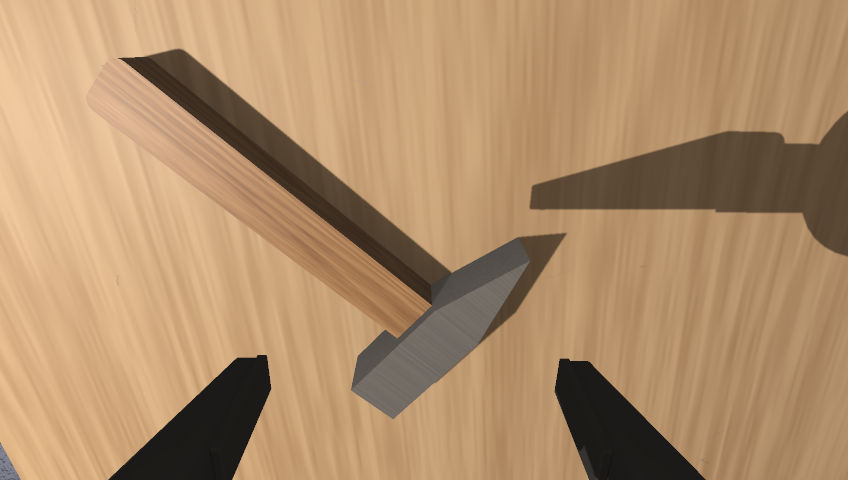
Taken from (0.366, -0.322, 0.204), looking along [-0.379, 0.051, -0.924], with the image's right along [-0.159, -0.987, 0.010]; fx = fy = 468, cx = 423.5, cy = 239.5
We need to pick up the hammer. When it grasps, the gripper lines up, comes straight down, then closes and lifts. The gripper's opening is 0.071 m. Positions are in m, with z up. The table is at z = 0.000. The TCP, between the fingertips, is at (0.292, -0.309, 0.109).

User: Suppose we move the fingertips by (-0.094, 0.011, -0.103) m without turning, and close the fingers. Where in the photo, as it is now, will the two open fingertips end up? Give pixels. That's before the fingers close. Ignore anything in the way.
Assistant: (356, 392) and (491, 393)

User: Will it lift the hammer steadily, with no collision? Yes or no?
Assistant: No

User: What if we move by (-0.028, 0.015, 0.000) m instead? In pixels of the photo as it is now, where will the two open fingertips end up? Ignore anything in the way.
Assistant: (246, 462) and (507, 464)

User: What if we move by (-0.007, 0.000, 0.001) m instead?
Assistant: (278, 397) and (560, 399)

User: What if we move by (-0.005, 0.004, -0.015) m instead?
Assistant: (278, 352) and (530, 355)

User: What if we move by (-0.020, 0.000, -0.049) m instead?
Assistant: (326, 329) and (522, 331)
